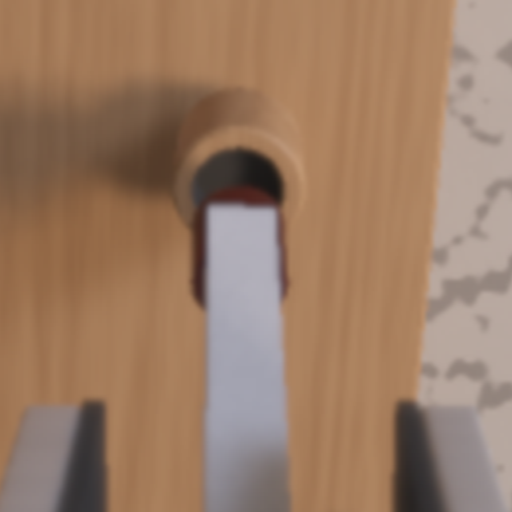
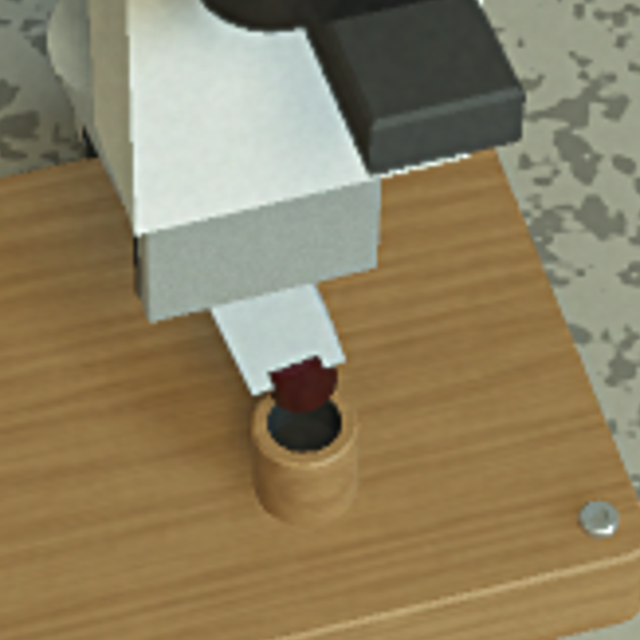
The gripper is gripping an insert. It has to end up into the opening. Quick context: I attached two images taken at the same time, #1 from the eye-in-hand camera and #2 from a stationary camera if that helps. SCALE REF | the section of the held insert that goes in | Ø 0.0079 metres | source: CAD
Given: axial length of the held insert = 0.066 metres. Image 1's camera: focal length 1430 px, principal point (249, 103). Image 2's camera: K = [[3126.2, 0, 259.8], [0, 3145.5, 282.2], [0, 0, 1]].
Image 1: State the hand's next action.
Tilt the insert's tail end 14° nearer to the camera, pivoting on its tip. Then guide it straight in.

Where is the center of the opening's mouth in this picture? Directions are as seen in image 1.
(238, 191)

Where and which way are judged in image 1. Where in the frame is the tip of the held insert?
(238, 222)

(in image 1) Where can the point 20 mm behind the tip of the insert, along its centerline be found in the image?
(241, 388)

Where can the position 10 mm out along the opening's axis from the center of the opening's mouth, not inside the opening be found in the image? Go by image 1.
(237, 236)

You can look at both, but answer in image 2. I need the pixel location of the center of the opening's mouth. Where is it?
(304, 422)

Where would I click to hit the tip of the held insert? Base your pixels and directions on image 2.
(303, 383)

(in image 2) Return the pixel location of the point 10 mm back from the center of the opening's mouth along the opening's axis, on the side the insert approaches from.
(303, 368)

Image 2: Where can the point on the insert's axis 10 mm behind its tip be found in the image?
(282, 335)

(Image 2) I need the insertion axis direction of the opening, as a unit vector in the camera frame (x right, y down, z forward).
[0.03, 0.62, 0.78]

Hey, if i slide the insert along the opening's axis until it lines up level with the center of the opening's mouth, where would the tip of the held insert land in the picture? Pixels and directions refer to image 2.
(305, 422)

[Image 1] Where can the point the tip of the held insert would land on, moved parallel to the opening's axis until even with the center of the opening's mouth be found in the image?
(238, 190)

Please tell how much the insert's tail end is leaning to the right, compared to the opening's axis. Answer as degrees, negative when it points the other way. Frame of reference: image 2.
-13

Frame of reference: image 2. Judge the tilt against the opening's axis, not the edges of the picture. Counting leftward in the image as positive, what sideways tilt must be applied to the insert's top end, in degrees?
-13°
